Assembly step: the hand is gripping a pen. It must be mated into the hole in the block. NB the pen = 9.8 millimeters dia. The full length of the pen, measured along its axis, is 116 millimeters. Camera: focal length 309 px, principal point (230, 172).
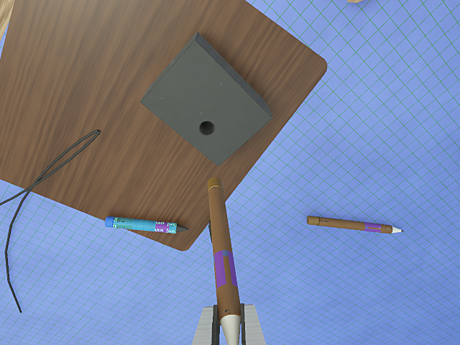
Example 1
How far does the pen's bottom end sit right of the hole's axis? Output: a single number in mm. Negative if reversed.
6.2
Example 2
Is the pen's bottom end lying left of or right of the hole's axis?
right
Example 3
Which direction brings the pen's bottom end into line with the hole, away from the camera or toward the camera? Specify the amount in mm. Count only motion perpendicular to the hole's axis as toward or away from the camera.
15.9 mm toward
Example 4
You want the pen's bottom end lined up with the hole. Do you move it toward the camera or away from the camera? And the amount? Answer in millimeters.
15.9 mm toward
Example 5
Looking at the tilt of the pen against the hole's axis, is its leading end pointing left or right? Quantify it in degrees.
4 deg left
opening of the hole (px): (207, 128)
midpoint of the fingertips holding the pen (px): (229, 312)
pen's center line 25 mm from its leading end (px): (217, 206)
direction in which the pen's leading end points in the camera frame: [-0.11, -0.54, 0.83]
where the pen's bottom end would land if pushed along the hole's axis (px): (214, 146)
